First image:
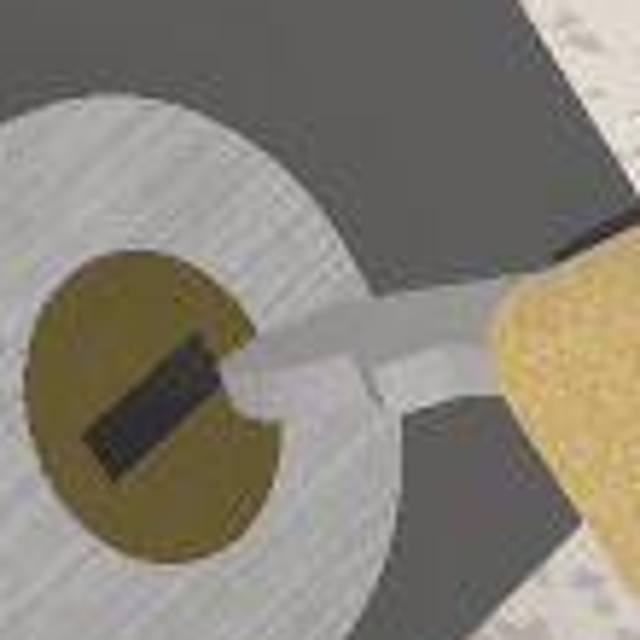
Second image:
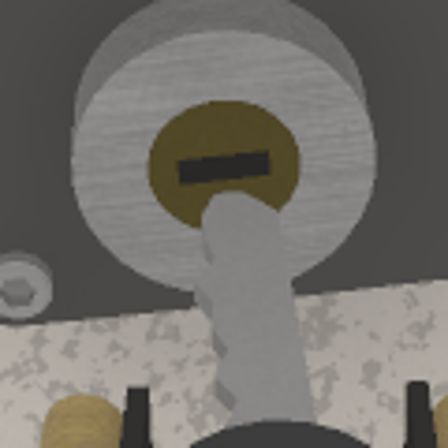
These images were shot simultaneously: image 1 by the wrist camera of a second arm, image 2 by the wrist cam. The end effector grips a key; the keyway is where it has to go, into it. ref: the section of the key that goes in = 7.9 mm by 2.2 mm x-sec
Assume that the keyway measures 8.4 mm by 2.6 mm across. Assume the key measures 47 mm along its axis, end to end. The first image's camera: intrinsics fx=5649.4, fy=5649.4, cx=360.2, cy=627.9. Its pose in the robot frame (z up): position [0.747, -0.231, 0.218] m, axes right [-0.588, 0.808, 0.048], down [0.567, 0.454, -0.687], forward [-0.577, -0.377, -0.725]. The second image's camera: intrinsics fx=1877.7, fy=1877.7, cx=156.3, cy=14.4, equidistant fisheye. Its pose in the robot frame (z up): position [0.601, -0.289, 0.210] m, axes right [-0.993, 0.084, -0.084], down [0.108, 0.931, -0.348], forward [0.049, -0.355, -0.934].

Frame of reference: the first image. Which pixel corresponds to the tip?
(243, 376)
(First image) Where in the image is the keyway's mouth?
(155, 406)
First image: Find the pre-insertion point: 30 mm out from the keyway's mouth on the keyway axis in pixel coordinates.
(607, 271)
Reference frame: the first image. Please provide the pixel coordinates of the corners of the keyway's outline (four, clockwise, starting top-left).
(79, 434), (196, 329), (228, 379), (113, 485)
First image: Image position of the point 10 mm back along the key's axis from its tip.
(411, 352)
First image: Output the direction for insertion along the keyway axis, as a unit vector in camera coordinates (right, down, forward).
[-0.62, 0.15, 0.77]
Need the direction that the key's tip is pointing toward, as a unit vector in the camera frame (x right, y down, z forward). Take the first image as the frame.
[-0.71, 0.07, 0.70]
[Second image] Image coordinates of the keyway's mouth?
(224, 167)
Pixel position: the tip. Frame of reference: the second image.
(228, 202)
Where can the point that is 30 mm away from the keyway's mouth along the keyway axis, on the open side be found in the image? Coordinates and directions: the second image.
(239, 364)
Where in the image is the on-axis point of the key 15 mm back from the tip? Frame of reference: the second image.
(246, 316)
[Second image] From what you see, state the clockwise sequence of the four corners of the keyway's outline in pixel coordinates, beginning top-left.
(176, 160), (268, 149), (271, 174), (180, 185)
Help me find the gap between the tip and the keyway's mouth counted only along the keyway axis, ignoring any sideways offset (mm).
6.3
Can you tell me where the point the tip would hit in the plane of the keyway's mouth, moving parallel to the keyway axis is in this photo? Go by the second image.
(225, 166)
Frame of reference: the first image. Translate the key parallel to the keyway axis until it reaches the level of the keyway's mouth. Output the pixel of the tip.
(155, 402)
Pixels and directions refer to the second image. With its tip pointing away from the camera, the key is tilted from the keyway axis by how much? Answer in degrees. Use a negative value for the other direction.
-7
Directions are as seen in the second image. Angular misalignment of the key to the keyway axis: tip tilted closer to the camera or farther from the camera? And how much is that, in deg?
7 deg closer
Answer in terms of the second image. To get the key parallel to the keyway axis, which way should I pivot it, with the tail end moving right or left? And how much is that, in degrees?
3 deg left
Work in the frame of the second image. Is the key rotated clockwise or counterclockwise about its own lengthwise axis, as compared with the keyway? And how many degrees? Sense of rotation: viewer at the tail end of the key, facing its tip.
5 deg clockwise
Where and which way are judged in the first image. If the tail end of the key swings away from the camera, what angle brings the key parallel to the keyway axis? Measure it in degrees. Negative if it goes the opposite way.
-5
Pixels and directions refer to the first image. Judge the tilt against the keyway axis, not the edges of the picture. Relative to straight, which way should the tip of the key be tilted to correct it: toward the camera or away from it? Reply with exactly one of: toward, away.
away
